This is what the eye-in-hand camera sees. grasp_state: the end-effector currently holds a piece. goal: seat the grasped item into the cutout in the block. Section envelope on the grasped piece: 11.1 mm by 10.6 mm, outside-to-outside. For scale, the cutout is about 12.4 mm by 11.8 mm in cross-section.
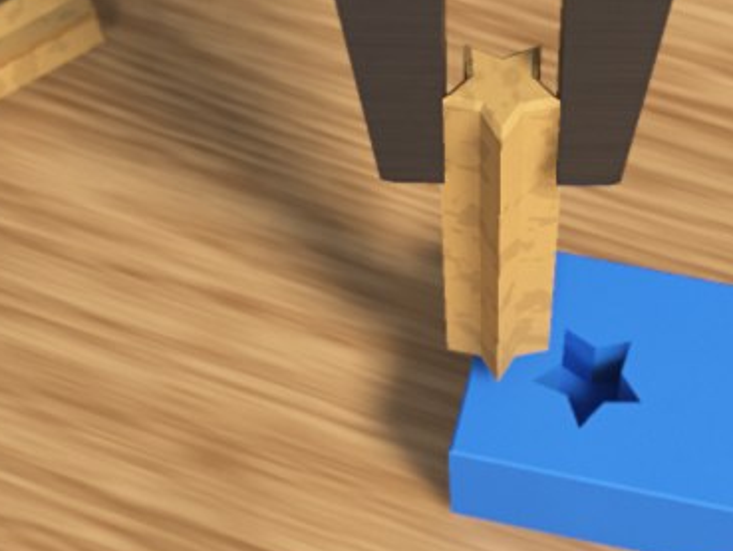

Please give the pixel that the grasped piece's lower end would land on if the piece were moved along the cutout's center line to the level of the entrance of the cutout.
(498, 343)

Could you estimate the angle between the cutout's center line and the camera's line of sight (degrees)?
26

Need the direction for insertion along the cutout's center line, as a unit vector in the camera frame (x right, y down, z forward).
[-0.03, 0.56, 0.83]

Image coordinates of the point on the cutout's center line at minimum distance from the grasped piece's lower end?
(590, 370)

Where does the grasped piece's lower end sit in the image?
(498, 337)

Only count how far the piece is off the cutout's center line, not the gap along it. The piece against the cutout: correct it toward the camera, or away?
toward the camera

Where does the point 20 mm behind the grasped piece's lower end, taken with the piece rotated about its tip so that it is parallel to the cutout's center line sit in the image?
(499, 244)

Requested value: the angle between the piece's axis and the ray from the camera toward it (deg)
27

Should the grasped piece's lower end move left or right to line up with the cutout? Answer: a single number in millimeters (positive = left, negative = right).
-10.5

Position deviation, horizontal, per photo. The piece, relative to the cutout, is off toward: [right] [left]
Left

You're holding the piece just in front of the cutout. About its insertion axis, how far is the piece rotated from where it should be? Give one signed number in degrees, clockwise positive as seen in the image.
-12°

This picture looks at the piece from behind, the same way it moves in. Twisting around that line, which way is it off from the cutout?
Counterclockwise.

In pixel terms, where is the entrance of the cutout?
(589, 375)
